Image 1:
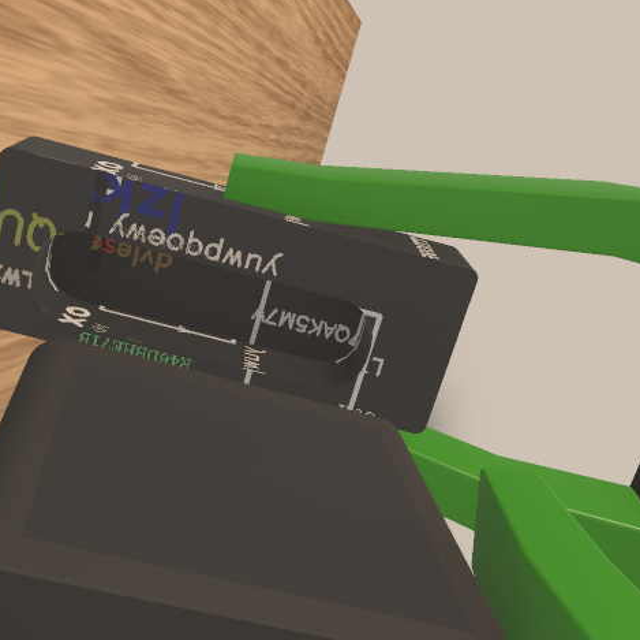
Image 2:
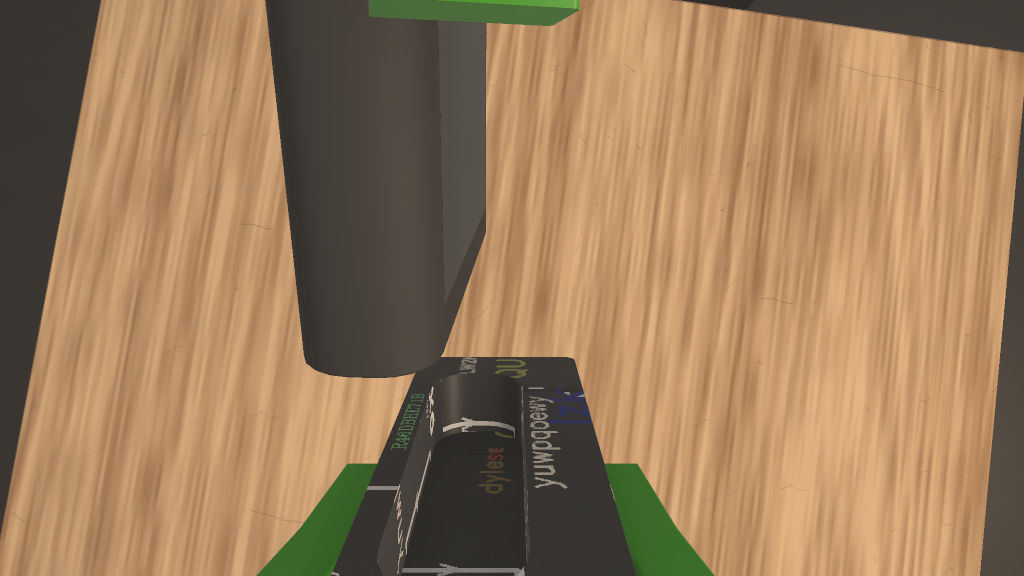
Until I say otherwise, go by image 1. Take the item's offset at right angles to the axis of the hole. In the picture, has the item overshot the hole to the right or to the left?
It has overshot to the right.
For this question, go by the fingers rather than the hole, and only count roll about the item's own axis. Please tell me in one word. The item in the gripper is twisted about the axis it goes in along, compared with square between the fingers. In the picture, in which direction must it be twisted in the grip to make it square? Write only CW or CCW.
CCW
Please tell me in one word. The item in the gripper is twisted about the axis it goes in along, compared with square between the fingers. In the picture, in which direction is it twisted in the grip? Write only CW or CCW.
CW
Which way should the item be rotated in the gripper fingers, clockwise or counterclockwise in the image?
Counterclockwise
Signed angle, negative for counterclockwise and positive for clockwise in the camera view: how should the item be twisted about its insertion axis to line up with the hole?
-3°
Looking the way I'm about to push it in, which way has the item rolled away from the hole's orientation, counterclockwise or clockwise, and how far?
Clockwise, 3°.
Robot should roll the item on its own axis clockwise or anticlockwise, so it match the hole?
anticlockwise
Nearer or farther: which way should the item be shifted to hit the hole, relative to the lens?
Nearer
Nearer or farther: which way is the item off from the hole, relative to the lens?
Farther
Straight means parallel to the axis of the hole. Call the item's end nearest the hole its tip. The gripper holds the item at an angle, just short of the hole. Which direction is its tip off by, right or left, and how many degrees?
Left, 6 degrees
